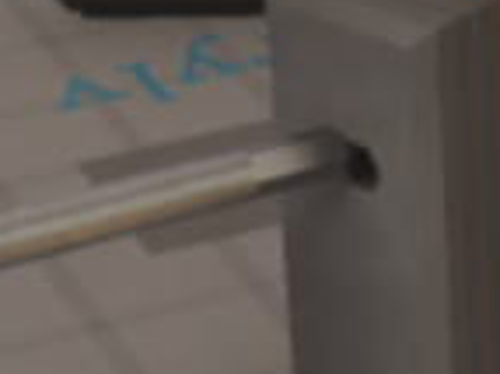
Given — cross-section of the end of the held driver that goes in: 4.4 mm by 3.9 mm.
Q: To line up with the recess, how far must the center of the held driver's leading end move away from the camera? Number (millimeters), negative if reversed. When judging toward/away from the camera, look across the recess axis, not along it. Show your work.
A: Tip at x=334, y=150, recess at x=356, y=169
Gap along the axis ≈ 0.5 mm
Pushed straight in, it lands at x=338, y=148
Its miss has a component of 6.6 px away from the camera
Scale that way ≈ 7.44 px/mm
Offset = 6.6 / 7.44 = 0.9 mm
Answer: -0.9

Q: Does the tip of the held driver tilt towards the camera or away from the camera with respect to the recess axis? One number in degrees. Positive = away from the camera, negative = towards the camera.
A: -2

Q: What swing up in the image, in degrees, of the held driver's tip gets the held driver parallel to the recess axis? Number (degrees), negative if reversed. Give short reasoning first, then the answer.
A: Tip at x=334, y=150
30 mm back along its center line: x=36, y=230
If it were straight, that would be at x=66, y=284
The difference has a component of 61.5 px up in the image
At about 12.81 px/mm, that's 61.5 / 12.81 = 4.8 mm
Its tail end leans asin(4.8 / 30) = 9° that way, so its tip points down in the image
Answer: +9

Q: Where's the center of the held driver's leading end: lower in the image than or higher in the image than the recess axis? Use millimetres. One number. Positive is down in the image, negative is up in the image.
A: -2.3

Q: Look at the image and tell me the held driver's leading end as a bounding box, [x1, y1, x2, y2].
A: [319, 125, 350, 174]

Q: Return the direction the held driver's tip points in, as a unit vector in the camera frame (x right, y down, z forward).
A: [0.76, -0.24, 0.60]

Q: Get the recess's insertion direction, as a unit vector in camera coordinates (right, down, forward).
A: [0.68, -0.38, 0.63]

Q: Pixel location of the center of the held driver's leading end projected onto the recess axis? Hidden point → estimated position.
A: x=353, y=171
